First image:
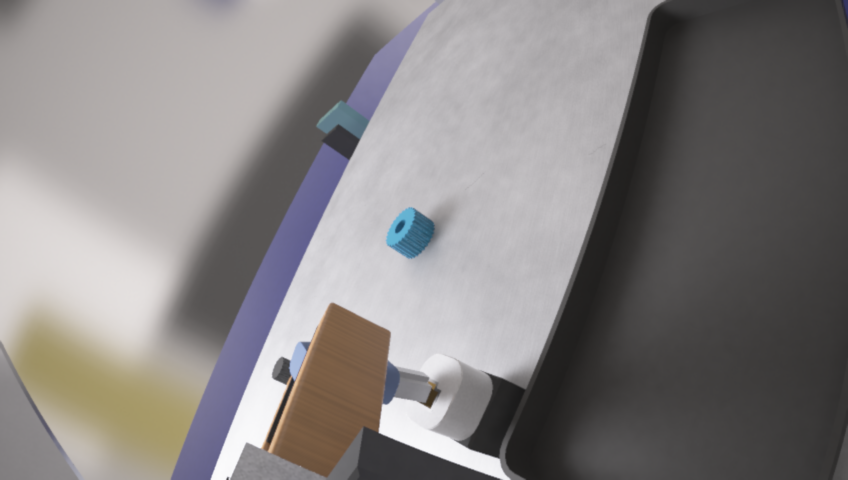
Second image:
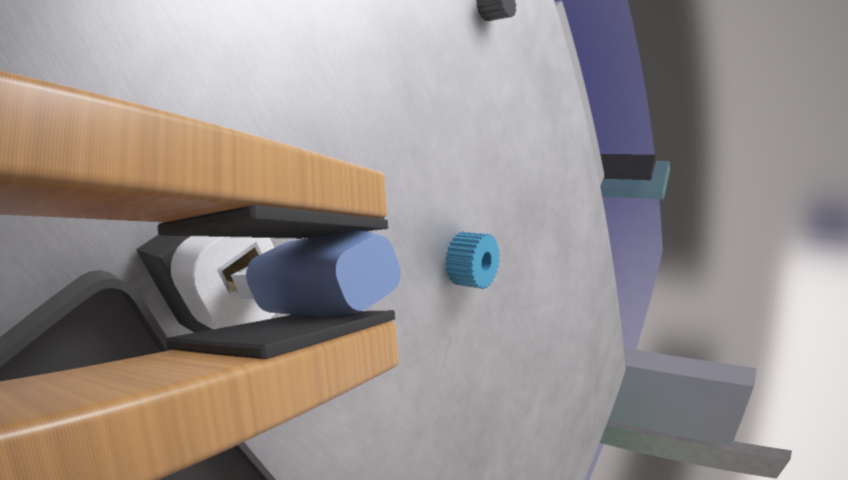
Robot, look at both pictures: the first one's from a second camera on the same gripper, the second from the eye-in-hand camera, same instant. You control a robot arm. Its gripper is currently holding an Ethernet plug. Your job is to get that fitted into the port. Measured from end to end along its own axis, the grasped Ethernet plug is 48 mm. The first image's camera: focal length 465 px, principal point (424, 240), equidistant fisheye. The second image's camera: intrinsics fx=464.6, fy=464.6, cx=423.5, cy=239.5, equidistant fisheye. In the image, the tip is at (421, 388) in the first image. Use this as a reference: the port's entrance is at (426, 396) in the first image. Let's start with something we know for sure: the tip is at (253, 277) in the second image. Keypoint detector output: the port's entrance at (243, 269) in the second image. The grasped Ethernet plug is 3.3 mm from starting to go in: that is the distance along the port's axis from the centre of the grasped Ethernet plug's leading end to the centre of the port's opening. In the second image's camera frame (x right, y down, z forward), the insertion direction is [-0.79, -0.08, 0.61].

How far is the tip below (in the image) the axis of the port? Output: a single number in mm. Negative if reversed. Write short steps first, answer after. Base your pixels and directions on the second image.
Tip at (253, 277), port at (243, 269)
Gap along the axis ≈ 3.3 mm
Pushed straight in, it lands at (247, 275)
Its miss has a component of 5.3 px toward the bottom of the picture
Scale that way ≈ 3.75 px/mm
Offset = 5.3 / 3.75 = 1.4 mm
Answer: 1.4
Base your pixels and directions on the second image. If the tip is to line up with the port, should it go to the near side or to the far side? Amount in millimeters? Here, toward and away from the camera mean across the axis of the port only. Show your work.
The second image: tip at (253, 277), port at (243, 269)
The first image: tip at (421, 388), port at (426, 396)
Let g be the gap along the axis, d the offset away from the second image's camera, and s the offset downward in the second image
s ≈ 1.4 mm
In the second image it looks 3.1 mm out along the axis: 0.51 g + 0.86 d - 0.01 s = 3.1
In the first image it looks 2.7 mm out along the axis: 0.81 g + 0.38 d - 0.45 s = 2.7
Solving: g = 3.3 mm, d = 1.6 mm
Answer: 1.6 mm to the near side
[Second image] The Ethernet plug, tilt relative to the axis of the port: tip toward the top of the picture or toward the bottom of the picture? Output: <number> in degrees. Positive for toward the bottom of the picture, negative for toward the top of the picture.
8
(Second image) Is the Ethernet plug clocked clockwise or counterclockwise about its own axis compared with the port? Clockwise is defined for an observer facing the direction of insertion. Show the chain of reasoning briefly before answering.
Across its tip, its midline runs from (247, 262) to (260, 292)
Matched to the port, that would run from (245, 263) to (262, 291)
So it's rolled about 9° clockwise
Answer: Clockwise
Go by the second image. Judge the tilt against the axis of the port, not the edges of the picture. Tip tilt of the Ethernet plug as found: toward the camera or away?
As found, the tip is tilted 8° away from the camera.
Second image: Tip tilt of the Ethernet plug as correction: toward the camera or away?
As correction, the tip should be tilted 8° toward the camera.
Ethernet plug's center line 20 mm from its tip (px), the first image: (374, 378)
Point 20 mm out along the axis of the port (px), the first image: (383, 377)
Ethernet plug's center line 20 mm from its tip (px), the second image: (291, 275)
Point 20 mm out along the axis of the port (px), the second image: (286, 280)
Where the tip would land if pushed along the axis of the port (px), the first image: (428, 391)
